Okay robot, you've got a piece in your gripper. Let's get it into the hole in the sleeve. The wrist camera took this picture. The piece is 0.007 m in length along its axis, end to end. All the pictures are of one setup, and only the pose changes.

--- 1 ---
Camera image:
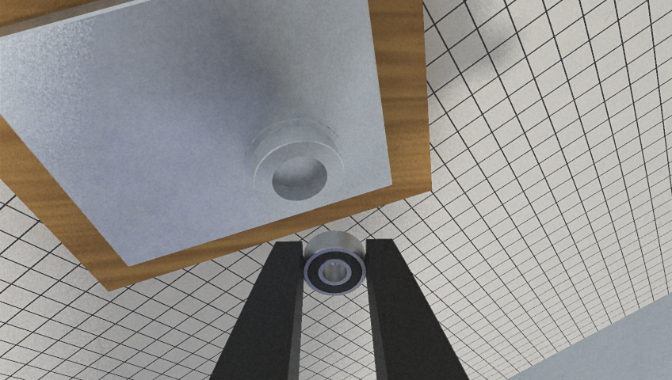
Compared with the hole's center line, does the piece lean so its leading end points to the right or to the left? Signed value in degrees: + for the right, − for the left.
10
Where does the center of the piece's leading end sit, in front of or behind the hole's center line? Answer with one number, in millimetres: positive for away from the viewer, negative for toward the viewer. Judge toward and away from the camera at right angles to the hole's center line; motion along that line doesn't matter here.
7.4
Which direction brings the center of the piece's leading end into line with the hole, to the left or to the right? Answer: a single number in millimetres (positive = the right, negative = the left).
-3.2
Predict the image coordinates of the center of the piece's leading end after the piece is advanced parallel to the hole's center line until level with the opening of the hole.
(314, 193)

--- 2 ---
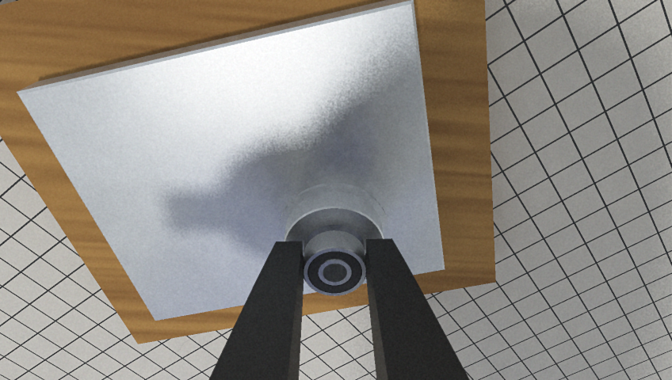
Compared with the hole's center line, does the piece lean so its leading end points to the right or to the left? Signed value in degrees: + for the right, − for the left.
0
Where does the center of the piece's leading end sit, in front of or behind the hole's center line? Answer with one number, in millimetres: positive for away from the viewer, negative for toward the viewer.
0.0
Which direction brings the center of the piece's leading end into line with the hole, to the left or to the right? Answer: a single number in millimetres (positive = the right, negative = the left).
0.0
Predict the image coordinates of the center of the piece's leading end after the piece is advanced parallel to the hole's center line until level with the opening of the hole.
(334, 250)

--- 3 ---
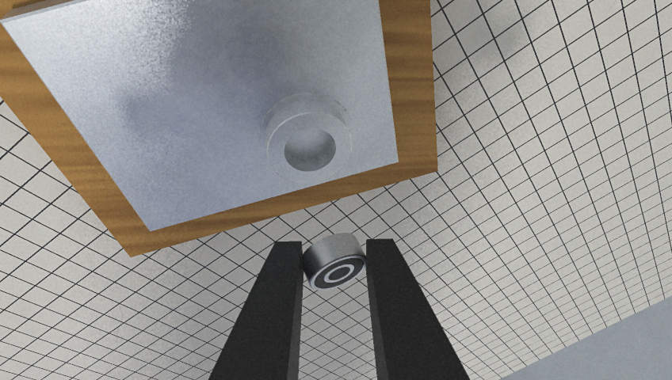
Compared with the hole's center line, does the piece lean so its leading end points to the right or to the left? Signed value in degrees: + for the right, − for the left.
-10
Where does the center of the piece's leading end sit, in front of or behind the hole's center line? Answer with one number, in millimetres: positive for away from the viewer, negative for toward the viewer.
7.2
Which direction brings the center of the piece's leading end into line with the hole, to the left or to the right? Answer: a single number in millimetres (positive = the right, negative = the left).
2.0
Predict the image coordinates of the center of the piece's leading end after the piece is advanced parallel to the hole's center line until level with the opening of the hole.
(308, 168)

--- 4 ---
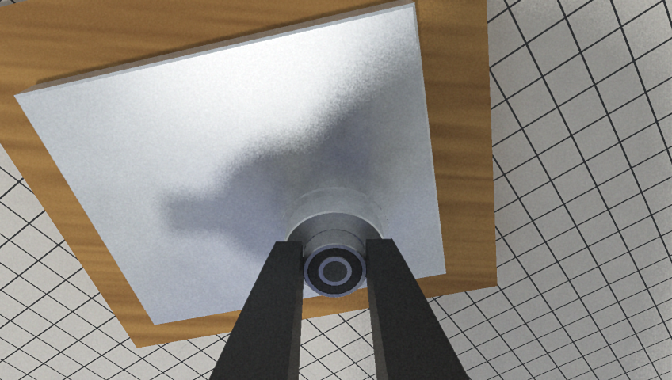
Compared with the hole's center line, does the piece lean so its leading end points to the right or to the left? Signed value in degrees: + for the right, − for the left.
-1
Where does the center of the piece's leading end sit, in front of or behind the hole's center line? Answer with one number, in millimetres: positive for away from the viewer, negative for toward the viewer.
-0.2
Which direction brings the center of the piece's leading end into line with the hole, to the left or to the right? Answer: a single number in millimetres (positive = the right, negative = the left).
0.2
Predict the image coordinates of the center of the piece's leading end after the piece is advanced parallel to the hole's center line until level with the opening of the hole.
(334, 254)

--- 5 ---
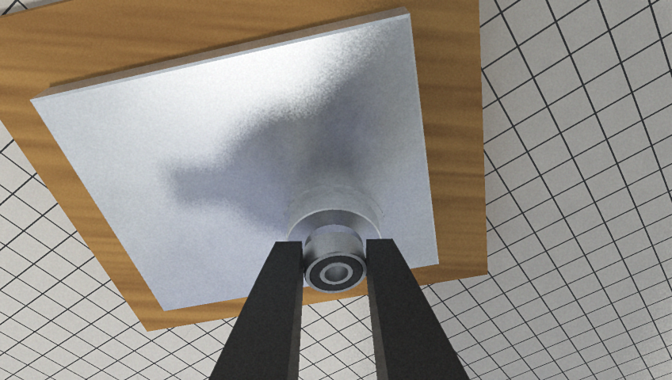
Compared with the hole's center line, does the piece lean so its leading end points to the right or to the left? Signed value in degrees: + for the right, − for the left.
-6
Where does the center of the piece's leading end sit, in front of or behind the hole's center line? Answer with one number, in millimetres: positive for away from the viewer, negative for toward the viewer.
-4.6
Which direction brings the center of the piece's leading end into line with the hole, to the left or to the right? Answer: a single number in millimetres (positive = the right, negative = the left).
0.3
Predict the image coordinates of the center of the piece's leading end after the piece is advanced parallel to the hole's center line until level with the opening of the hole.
(332, 236)
